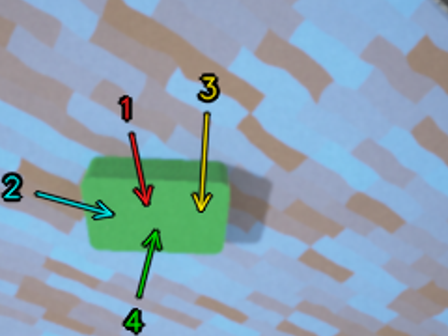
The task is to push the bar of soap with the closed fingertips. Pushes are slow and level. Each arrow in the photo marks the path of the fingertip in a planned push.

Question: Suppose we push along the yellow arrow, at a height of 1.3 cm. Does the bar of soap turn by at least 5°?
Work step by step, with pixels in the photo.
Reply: The push goes from [207, 114] to [201, 209].
In the photo, it goes mostly down.
The center of mass is at [157, 206].
The push's line passes right of the center of mass.
Pushing down, right of the center of mass, turns it clockwise.
Answer: Yes.
